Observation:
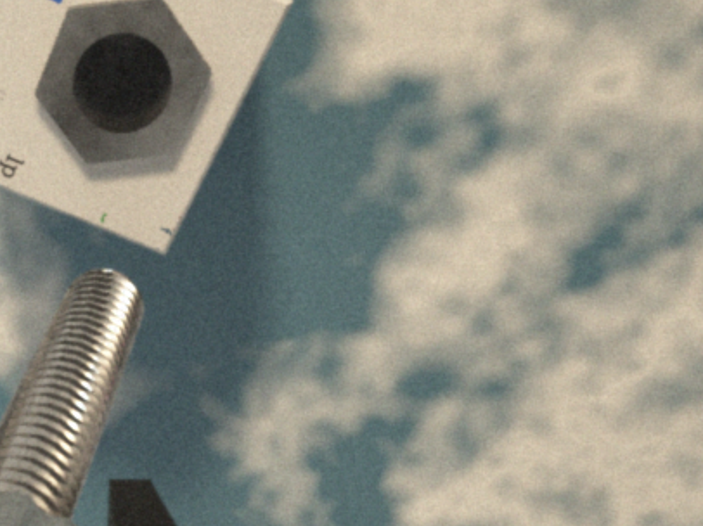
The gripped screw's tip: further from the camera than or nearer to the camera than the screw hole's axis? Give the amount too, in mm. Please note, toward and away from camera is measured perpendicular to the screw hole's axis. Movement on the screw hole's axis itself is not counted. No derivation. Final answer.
31.1 mm further
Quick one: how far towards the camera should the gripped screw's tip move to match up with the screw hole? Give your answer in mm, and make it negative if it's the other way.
+31.1
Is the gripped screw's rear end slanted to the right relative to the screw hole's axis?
No
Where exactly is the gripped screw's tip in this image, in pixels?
(104, 303)
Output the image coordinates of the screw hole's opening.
(122, 84)
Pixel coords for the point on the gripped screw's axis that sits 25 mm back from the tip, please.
(69, 386)
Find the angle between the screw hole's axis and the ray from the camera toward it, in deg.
14.3
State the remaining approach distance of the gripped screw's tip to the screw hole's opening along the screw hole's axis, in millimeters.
Hard to tell when looking along the axis: about 0 to 15 mm. A look from the side would help.
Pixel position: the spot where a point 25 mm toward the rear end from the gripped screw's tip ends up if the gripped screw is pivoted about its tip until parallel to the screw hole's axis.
(100, 388)
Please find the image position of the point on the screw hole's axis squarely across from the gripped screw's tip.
(122, 91)
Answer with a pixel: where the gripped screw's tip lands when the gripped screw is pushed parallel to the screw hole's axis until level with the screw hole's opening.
(105, 293)
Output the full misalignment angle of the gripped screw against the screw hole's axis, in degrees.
9.1
